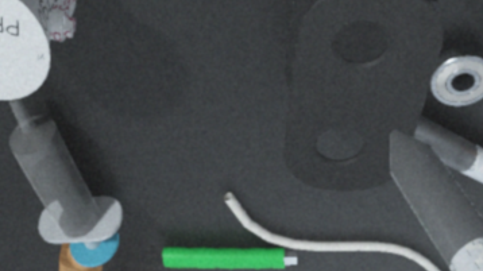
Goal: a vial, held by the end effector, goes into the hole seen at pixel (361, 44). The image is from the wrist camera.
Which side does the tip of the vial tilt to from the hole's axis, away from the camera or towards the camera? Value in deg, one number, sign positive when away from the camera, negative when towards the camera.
+2
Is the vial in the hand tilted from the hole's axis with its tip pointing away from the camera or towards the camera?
Away
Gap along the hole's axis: 17.7 mm
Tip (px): (395, 134)
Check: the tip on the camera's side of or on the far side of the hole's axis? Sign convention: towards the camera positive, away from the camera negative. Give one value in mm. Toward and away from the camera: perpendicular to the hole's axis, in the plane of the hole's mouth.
-13.9
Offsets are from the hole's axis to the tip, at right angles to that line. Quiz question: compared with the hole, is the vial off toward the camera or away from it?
Away from it
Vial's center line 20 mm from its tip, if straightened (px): (406, 200)
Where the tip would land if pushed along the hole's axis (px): (387, 84)
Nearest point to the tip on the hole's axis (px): (366, 94)
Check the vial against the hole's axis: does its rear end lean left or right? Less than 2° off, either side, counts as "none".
Right
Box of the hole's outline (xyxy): [333, 21, 388, 65]
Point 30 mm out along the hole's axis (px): (371, 134)
